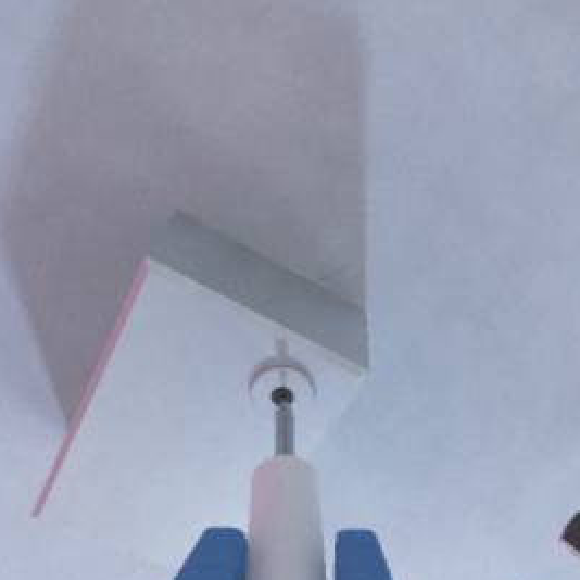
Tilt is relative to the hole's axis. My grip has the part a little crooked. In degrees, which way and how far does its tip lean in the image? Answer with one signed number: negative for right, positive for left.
4°
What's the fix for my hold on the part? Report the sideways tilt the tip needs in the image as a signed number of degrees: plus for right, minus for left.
4°
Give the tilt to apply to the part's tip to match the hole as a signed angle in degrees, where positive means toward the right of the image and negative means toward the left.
+4°
